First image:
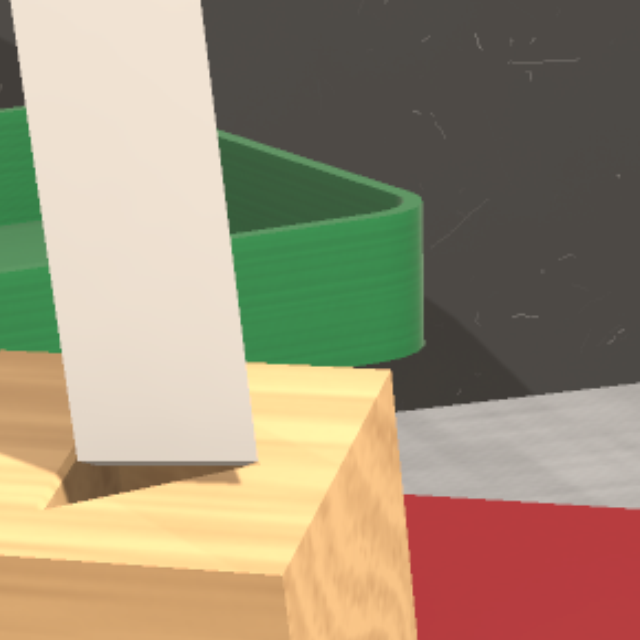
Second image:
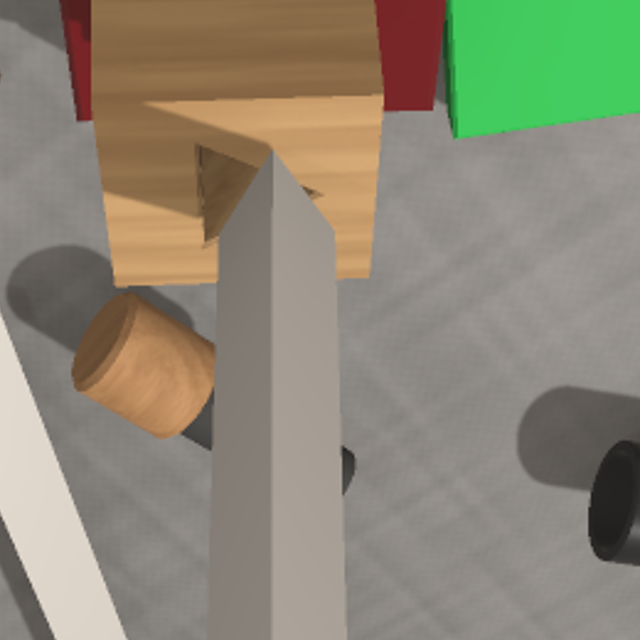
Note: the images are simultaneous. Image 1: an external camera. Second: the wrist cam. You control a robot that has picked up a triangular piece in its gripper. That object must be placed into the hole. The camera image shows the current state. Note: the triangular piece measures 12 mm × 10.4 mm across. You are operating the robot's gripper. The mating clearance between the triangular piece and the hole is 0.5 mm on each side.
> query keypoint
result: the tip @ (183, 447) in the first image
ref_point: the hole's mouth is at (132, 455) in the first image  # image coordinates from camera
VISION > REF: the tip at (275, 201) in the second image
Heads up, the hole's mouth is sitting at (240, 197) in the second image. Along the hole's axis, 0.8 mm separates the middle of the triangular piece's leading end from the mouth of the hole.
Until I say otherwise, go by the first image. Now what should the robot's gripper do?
Tilt the triangular piece's rear end 7° nearer to the camera, pivoting on its tip. Roll it 28° anticlockwise, as seen from its rear end. Move the triangular piece 3.3 mm to the left and 1.3 mm further from the camera. Then push it straight in.
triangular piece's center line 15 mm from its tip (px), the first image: (154, 228)
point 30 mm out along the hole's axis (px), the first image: (72, 30)
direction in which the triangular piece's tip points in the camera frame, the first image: [0.14, 0.90, 0.41]
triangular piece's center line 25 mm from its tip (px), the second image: (275, 382)
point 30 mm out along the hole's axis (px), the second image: (251, 441)
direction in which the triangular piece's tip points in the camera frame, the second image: [0.00, -0.84, 0.54]
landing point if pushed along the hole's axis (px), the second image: (275, 195)
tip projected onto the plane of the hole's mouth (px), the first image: (185, 458)
